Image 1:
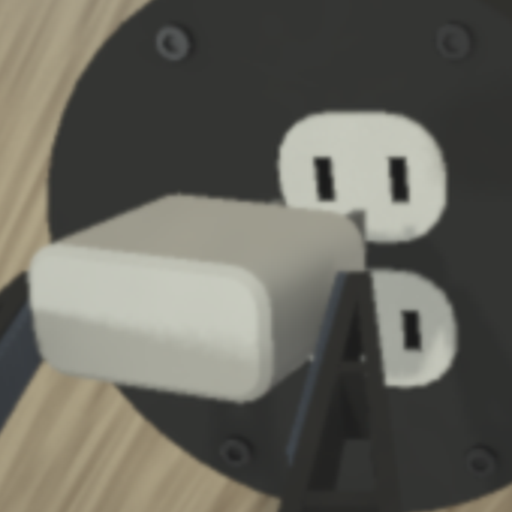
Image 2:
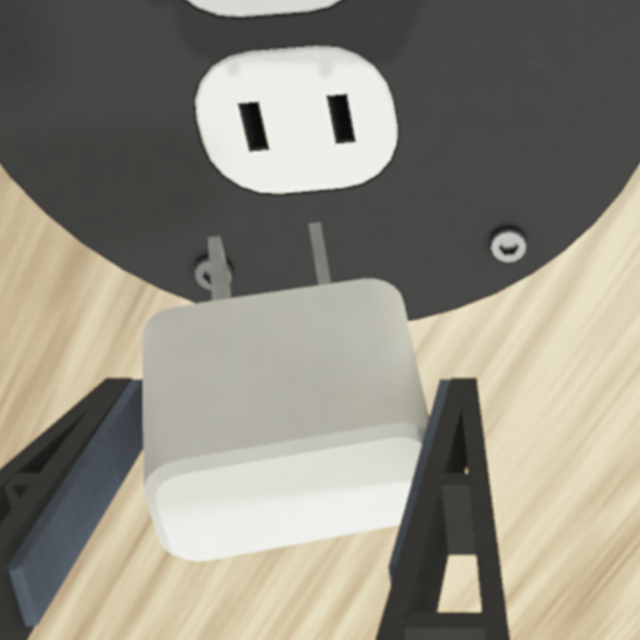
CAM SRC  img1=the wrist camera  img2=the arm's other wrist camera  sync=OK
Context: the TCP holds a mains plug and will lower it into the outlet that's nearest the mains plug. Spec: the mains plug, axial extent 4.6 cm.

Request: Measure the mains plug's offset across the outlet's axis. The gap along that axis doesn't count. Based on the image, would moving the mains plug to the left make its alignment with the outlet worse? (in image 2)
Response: Yes
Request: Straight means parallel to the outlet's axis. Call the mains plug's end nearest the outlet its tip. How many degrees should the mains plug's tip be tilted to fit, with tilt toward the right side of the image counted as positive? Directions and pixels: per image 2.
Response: 10°
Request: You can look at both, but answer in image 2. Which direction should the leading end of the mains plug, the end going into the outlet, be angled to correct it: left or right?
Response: right
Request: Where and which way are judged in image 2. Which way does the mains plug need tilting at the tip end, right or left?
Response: Right
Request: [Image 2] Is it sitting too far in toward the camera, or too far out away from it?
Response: Too far out away from it
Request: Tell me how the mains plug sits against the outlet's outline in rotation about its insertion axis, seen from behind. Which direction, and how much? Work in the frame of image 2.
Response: Clockwise, 2 degrees
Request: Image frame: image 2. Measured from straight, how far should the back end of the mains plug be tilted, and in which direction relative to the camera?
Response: 4°, toward the camera
